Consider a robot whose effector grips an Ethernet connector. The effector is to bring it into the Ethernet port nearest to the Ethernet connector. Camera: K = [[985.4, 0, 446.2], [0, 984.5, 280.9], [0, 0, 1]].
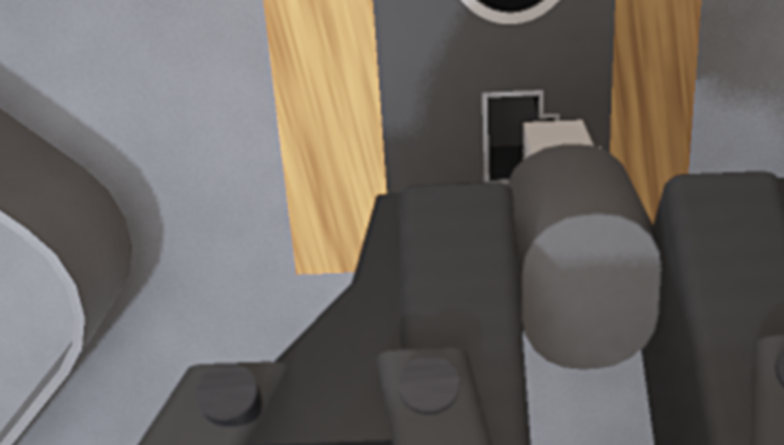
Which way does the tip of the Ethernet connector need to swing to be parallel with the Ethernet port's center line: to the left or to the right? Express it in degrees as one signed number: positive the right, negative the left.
0

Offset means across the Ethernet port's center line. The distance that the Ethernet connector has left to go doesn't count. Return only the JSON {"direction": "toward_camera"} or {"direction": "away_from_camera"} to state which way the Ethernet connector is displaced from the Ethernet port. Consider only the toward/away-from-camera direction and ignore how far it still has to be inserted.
{"direction": "toward_camera"}

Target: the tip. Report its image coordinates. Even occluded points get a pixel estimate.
(552, 169)

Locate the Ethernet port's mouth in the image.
(513, 138)

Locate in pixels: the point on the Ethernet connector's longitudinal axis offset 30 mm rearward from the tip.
(587, 284)

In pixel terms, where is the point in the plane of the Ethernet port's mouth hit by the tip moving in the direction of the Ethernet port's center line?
(535, 113)

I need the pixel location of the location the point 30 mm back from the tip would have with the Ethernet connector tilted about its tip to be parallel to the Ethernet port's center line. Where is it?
(587, 284)
